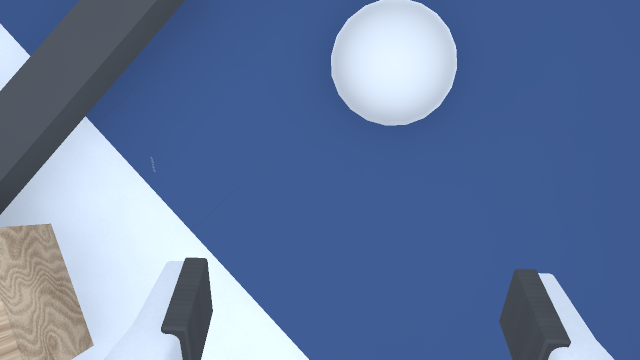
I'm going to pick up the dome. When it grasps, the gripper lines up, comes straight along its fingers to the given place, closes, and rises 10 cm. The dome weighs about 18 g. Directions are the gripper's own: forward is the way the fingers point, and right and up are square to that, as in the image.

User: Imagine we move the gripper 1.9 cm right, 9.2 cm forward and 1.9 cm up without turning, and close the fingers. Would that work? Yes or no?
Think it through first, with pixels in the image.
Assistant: Open fingertips: (308, 63) and (497, 70)
Their height above the table: 1.8 cm
Way in: clear.
The fingers overlap it by 0.6 cm from their tips.
They meet a corner or a slope.
That's too steep for friction to hold.
Answer: No
